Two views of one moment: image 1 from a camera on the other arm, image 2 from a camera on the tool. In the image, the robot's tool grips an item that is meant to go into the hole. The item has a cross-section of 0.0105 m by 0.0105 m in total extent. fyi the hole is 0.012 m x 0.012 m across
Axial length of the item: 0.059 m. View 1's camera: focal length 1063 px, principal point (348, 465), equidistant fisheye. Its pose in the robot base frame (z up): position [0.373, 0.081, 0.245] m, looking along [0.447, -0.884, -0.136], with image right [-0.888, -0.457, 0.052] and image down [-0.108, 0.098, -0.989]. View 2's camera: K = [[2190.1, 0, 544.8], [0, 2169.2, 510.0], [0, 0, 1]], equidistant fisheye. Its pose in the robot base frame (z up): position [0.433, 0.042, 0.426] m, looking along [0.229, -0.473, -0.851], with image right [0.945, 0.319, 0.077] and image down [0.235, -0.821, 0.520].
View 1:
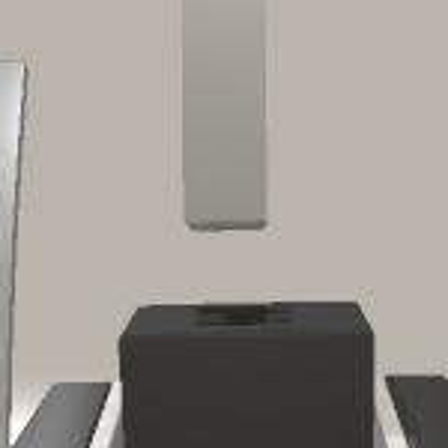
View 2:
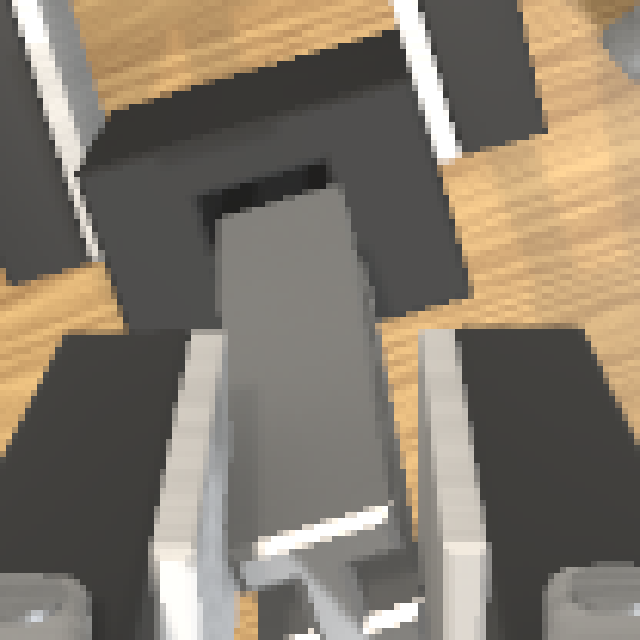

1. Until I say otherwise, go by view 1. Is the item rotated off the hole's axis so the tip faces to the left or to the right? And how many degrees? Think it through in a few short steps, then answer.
Tip at (227, 229)
20 mm back along its center line: (225, 78)
If it were straight, that would be at (225, 75)
The difference has a component of 0.6 px to the left
At about 7.77 px/mm, that's 0.6 / 7.77 = 0.1 mm
Its back end leans asin(0.1 / 20) = 0° that way
Answer: 0°
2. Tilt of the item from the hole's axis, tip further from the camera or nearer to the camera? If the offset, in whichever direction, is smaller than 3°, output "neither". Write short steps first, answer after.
If it were straight, the item would be seen about 84° from end-on
It's seen about 93° from end-on
Its back end leans 93 - 84 = 9° further from the camera, so its tip points nearer to the camera
Answer: Nearer
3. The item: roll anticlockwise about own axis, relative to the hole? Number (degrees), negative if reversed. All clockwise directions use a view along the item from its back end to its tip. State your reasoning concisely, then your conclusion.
Across its tip, its midline runs from (192, 230) to (261, 228)
Matched to the hole, that would run from (192, 230) to (261, 228)
So it's rolled about 0°
Answer: 0
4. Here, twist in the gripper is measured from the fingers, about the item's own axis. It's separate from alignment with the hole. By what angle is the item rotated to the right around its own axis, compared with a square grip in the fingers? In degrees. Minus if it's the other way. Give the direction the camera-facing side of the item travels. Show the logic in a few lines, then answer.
Across its tip, its midline runs from (192, 230) to (261, 228)
Square in the fingers, that would run from (194, 230) to (260, 227)
So it's rolled about 15° to the right
Answer: 15
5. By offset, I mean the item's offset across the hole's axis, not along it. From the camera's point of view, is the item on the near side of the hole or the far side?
The near side.
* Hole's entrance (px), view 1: (245, 315)
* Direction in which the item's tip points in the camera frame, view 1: [0.02, 0.98, 0.18]
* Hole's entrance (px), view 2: (278, 241)
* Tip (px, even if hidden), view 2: (296, 252)
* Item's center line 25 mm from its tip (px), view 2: (308, 373)
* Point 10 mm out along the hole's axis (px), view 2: (275, 267)
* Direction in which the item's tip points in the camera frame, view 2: [-0.14, -0.47, 0.87]
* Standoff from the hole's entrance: 11.7 mm
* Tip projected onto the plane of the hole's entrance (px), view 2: (298, 223)
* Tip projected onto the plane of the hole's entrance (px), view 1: (228, 317)
